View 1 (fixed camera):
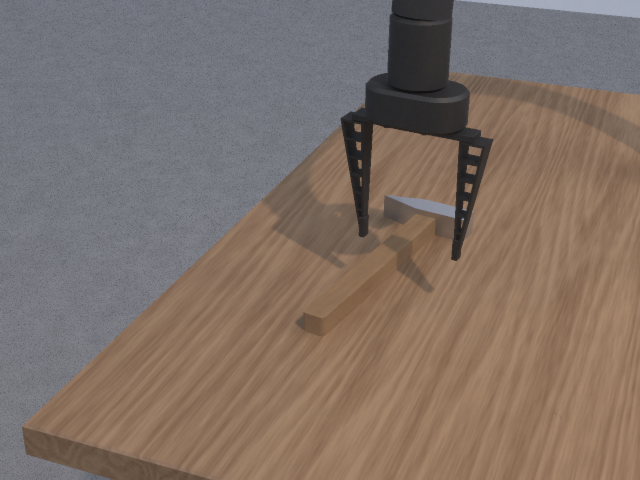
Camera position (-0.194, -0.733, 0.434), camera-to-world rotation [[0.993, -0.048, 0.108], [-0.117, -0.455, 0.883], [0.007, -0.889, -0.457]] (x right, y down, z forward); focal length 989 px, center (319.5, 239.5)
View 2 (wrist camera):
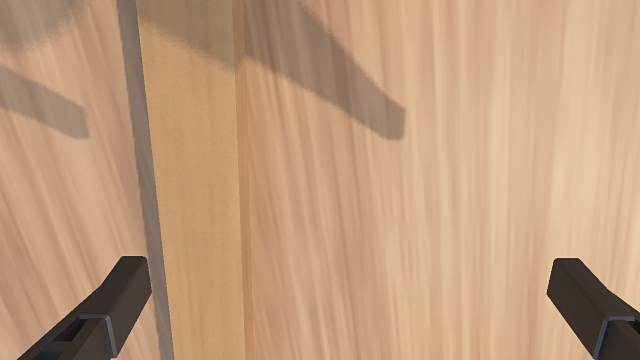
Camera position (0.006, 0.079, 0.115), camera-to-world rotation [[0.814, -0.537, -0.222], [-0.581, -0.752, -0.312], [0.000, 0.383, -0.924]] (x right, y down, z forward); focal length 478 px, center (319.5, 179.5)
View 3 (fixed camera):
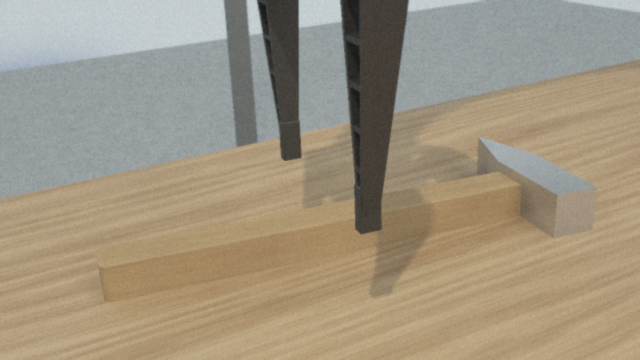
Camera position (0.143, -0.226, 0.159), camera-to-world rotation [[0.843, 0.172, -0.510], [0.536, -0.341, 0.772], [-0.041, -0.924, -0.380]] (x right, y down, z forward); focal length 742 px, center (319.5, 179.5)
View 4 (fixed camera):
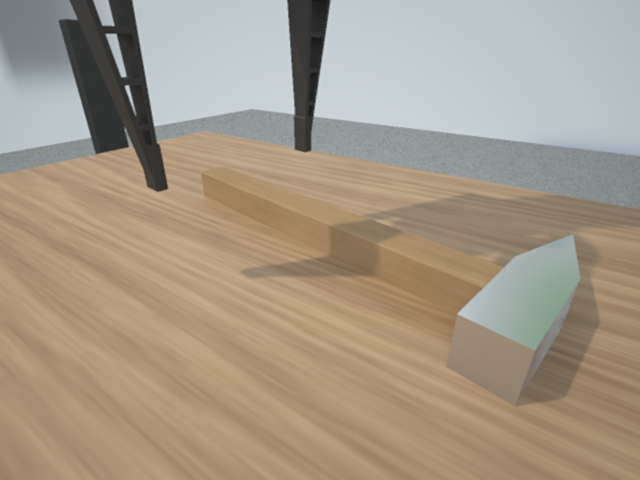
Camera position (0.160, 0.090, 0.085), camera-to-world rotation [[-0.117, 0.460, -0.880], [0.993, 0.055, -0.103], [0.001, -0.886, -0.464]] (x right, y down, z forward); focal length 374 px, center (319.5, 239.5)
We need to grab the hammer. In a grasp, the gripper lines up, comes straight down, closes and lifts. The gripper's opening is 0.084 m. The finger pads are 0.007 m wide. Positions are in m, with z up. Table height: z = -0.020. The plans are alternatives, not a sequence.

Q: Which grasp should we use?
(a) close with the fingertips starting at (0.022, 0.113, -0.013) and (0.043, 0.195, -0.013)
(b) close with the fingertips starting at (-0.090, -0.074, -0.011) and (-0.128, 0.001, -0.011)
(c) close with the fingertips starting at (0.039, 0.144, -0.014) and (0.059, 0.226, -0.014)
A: (a)

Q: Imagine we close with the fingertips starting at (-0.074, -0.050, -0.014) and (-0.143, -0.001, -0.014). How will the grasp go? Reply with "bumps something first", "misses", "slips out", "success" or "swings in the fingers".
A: swings in the fingers

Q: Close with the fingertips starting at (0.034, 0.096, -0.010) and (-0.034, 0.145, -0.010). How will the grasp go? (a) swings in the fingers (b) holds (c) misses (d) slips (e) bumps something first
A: b

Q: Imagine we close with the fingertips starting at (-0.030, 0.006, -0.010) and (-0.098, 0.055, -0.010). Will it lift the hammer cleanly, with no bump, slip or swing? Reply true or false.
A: false

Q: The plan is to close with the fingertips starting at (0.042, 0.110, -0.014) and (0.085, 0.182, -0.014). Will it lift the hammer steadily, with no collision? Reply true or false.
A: true
